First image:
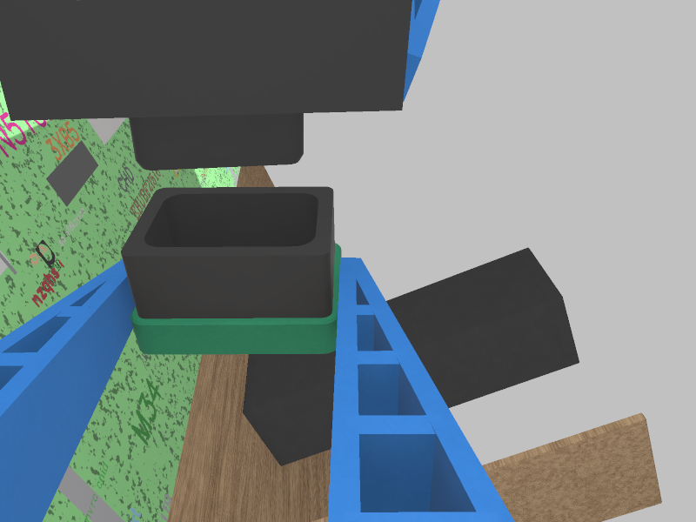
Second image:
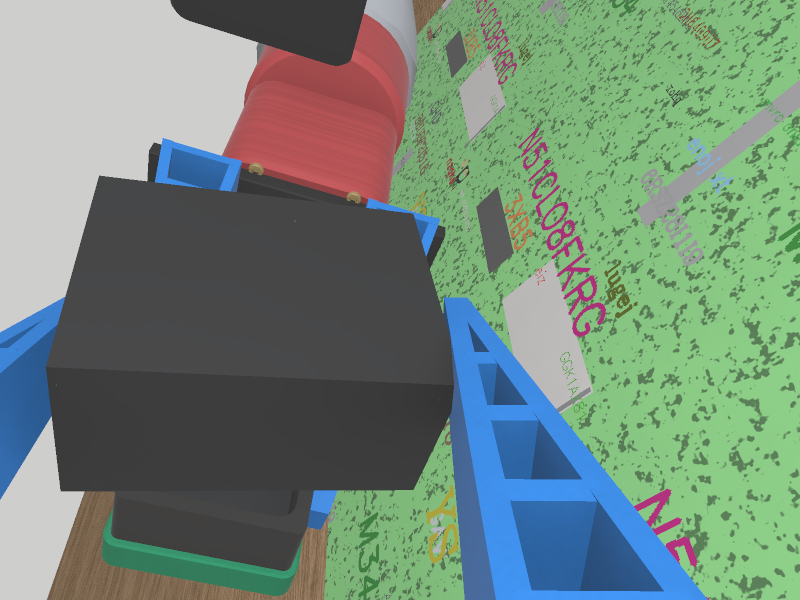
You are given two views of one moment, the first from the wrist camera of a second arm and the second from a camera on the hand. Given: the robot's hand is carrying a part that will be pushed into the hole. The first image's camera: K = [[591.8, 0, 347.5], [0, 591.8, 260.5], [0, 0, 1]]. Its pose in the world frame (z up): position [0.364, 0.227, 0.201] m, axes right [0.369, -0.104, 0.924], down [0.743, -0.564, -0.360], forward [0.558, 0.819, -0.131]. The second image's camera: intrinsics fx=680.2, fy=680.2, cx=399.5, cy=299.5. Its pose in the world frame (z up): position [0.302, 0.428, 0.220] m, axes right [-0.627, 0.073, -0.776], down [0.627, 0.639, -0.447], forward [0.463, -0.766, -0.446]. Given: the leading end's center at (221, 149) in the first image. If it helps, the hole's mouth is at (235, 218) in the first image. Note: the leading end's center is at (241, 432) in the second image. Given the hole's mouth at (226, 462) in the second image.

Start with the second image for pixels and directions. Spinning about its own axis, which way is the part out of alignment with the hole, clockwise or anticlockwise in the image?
It's out anticlockwise.

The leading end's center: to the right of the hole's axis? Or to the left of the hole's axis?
Right

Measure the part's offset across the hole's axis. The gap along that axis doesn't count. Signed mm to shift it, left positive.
1.5 mm

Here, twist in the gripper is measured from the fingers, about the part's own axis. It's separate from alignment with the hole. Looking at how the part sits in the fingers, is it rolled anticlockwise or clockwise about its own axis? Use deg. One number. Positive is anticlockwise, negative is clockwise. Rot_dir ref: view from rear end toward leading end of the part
+10

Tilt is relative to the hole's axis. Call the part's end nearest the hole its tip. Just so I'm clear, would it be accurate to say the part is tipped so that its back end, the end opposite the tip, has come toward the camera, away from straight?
Yes

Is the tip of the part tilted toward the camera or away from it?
away

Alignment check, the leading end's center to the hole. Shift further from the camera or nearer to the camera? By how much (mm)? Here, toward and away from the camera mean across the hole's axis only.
Further, 2.6 mm

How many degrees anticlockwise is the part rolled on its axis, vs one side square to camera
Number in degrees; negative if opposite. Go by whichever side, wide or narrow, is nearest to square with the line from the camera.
+8

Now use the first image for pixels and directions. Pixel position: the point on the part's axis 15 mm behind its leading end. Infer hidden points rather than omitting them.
(215, 71)

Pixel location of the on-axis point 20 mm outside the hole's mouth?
(222, 125)

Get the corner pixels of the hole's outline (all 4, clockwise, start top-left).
(167, 194), (319, 192), (314, 246), (138, 247)

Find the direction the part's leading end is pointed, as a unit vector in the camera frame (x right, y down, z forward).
[-0.04, 0.85, 0.53]

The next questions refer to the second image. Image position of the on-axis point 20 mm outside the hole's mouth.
(241, 402)

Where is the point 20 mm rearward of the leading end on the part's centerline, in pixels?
(253, 367)

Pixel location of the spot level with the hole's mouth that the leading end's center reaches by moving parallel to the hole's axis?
(231, 473)

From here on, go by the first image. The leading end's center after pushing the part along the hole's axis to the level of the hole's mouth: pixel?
(230, 212)
